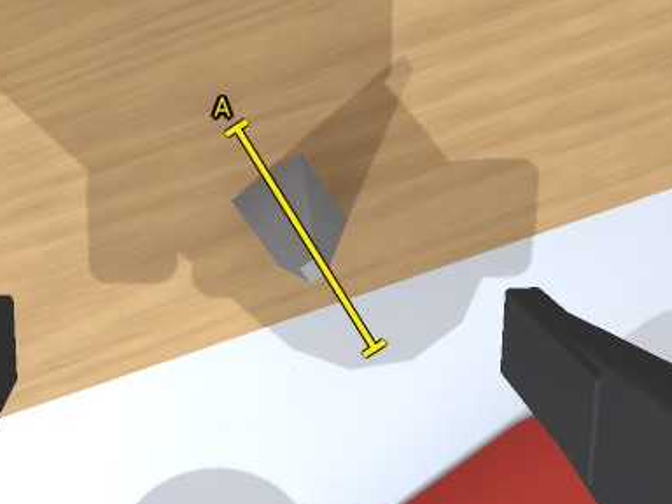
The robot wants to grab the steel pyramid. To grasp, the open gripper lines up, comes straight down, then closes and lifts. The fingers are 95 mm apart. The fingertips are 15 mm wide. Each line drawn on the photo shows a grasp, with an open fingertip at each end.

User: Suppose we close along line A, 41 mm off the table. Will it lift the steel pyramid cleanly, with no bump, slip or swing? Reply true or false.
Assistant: true
